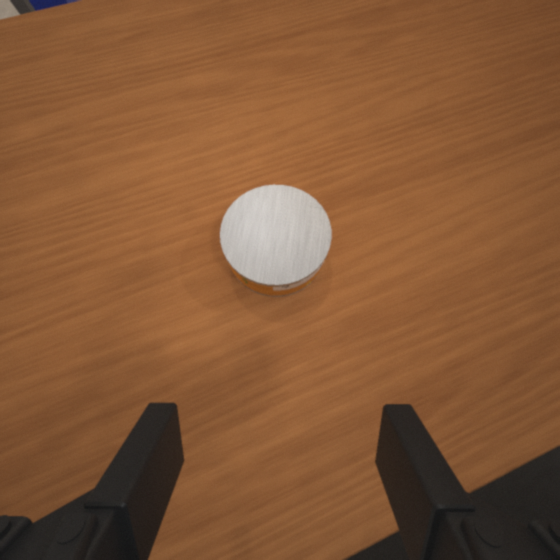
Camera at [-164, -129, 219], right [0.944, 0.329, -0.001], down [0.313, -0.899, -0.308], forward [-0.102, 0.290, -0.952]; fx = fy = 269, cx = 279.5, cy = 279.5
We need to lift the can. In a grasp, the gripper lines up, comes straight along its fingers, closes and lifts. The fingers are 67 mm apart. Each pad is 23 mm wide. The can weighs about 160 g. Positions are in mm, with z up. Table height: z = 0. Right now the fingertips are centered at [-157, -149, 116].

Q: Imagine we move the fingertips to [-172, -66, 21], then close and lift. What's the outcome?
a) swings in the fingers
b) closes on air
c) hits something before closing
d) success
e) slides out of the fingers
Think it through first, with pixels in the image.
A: Open fingertips: [254, 282] and [341, 282]
Their height above the table: 21 mm
Way in: a finger hits the can at [251, 279].
Answer: c
